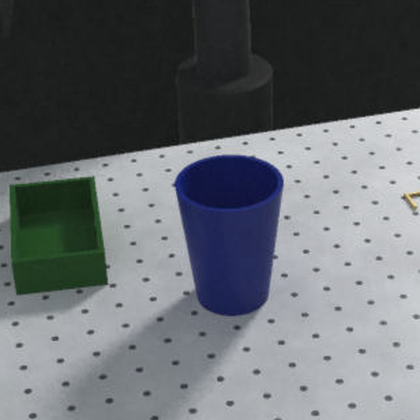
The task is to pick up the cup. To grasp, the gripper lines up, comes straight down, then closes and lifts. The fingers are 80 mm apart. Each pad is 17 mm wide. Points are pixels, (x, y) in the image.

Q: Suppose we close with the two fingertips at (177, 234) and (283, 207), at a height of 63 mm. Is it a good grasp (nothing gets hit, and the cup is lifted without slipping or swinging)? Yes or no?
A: Yes
